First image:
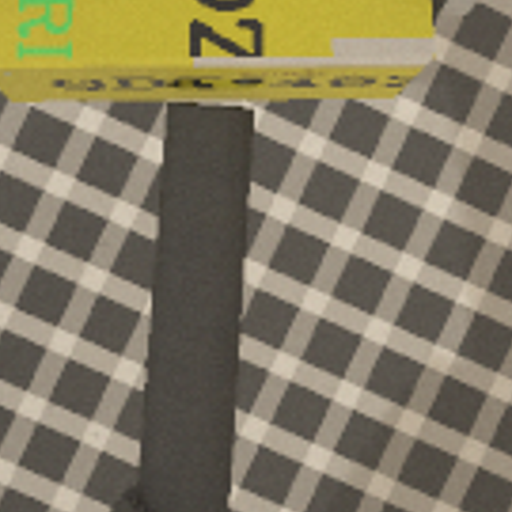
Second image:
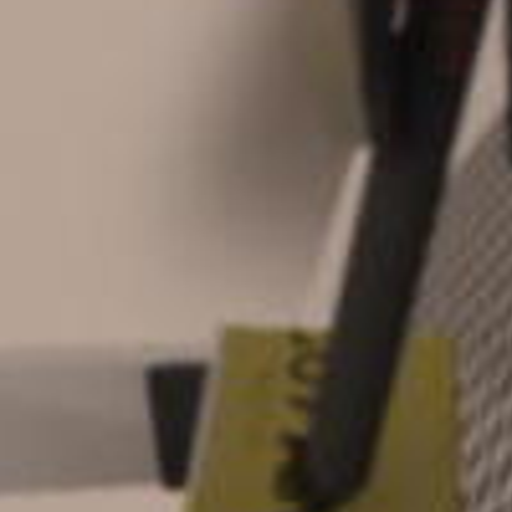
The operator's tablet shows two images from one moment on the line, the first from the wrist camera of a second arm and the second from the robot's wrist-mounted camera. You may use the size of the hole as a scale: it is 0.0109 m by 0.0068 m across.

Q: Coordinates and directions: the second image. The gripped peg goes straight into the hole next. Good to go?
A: Not yet. Tilt the gripped peg's tail end 8 degrees left and 5 degrees farther from the camera, pivoting on its tip. Twist it 12 degrees clockwise, as seen from its tail end. Move the gripped peg 1 mm left and 1 mm farther from the camera. Then slide it straight in.
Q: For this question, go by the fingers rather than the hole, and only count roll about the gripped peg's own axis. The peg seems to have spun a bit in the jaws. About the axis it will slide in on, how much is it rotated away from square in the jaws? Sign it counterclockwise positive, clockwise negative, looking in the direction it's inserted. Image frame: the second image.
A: 11°
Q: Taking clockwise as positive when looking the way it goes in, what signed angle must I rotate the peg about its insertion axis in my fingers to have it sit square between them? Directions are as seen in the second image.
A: 11°
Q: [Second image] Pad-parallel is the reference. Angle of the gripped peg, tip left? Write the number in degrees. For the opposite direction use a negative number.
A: +12
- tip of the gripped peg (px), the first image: (210,104)
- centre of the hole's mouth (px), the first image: (216,84)
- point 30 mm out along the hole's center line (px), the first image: (220,380)
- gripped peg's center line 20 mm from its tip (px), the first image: (197,294)
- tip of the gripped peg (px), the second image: (337,458)
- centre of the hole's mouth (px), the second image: (323,469)
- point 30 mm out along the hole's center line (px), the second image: (332,209)
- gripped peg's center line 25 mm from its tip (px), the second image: (385,260)
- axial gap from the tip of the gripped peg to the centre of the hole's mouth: 2 mm
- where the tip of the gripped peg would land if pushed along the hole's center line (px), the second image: (336,474)
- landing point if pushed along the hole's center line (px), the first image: (210,86)
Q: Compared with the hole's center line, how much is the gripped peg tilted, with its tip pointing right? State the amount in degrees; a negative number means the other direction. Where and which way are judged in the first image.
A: +5
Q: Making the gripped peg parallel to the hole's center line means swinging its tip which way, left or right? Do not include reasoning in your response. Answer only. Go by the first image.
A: left
